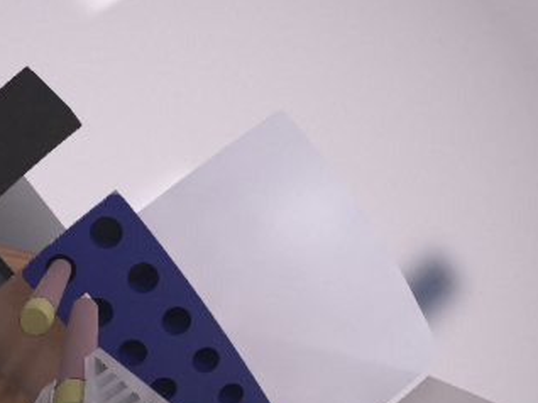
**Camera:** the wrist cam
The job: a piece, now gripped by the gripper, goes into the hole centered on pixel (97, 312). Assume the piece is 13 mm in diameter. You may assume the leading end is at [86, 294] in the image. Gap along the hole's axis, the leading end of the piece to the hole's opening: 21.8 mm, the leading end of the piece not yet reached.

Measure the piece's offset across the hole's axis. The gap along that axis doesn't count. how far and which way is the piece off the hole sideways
7.8 mm left
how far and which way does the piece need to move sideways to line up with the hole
7.8 mm right
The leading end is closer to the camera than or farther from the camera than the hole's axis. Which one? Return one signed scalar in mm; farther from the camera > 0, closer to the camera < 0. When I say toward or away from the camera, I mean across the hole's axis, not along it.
-17.7
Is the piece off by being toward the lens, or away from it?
Toward the lens, 17.7 mm.
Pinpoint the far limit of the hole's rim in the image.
[96, 327]
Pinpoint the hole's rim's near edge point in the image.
[99, 298]
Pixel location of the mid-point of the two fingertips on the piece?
[76, 375]
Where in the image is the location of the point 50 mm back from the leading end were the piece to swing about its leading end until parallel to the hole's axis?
[80, 326]
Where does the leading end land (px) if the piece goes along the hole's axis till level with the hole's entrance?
[88, 284]
